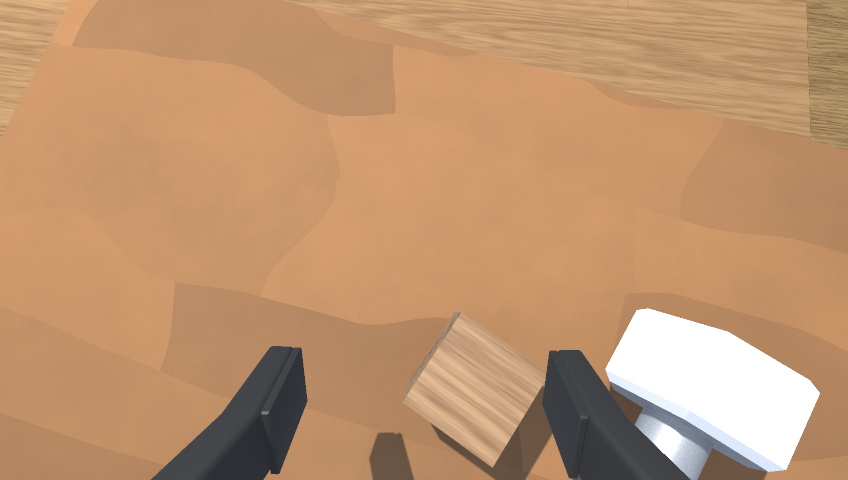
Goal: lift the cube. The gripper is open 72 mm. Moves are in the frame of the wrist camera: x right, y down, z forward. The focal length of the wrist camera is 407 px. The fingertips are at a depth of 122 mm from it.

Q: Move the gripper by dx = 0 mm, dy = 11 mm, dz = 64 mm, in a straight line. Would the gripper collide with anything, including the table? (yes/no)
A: yes

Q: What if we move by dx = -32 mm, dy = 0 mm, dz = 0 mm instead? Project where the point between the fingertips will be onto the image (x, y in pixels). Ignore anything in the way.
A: [319, 375]

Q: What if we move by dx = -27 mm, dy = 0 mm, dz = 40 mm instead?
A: [357, 342]

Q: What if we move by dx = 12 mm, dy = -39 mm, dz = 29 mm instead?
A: [457, 245]
